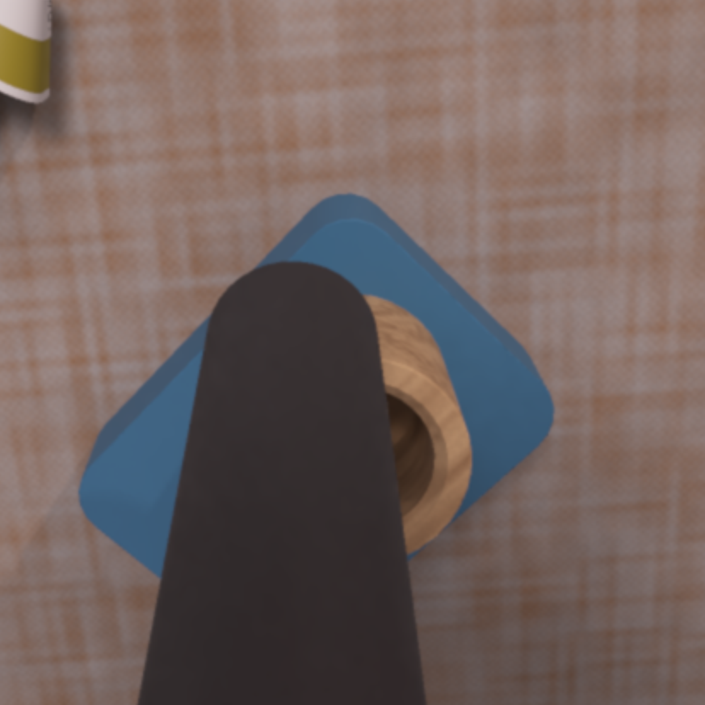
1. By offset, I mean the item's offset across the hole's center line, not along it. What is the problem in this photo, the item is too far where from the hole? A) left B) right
A
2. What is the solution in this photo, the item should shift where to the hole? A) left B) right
B
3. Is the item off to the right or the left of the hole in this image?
The left
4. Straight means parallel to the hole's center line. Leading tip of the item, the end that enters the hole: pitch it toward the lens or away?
Away
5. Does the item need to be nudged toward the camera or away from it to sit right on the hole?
Away from it
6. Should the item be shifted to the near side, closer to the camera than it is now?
No
